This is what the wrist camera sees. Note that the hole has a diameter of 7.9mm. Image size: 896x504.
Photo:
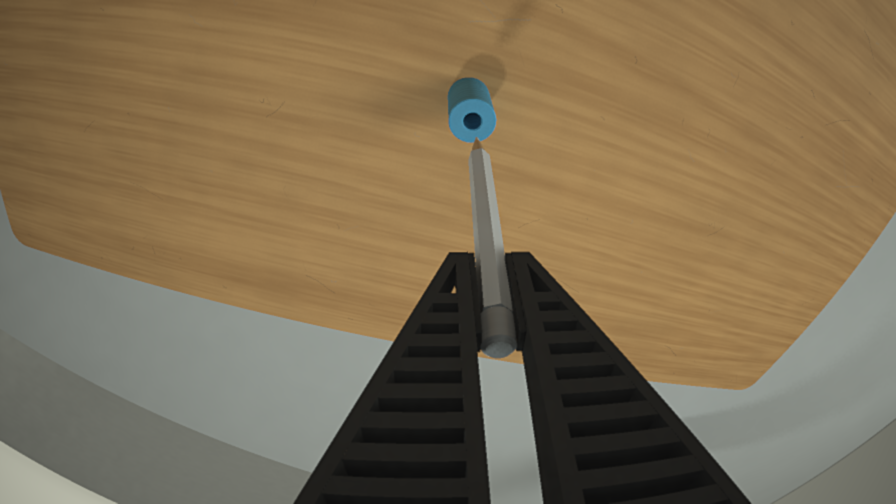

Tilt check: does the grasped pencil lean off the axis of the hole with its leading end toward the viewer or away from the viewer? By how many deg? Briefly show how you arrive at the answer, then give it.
Leading end at (476, 137)
50 mm back along its center line: (485, 214)
If it were straight, that would be at (488, 211)
The difference has a component of 3.1 px away from the viewer
At about 3.01 px/mm, that's 3.1 / 3.01 = 1.0 mm
Its back end leans asin(1.0 / 50) = 1° that way, so its leading end points toward the viewer
Answer: Toward, 1 degree

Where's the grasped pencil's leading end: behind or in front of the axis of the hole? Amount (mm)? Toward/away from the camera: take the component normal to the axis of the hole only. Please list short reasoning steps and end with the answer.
Leading end at (476, 137), hole at (472, 121)
Gap along the axis ≈ 25.8 mm
Pushed straight in, it lands at (472, 113)
Its miss has a component of 8.4 px toward the viewer
Scale that way ≈ 2.2 px/mm
Offset = 8.4 / 2.2 = 3.8 mm
Answer: In front, 3.8 mm

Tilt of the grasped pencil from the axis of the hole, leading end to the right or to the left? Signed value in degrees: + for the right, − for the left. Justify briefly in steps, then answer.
Leading end at (476, 137)
50 mm back along its center line: (485, 214)
If it were straight, that would be at (488, 211)
The difference has a component of 3.1 px to the left
At about 3.61 px/mm, that's 3.1 / 3.61 = 0.9 mm
Its back end leans asin(0.9 / 50) = 1° that way, so its leading end points to the right
Answer: 1

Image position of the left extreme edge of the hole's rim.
(463, 122)

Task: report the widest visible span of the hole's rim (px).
19 px

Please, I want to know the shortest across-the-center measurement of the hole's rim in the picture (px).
17 px

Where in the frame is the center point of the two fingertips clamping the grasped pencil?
(488, 262)

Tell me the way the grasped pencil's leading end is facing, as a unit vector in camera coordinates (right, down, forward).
[0.00, -0.63, 0.77]

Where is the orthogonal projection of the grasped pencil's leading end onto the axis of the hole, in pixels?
(476, 147)
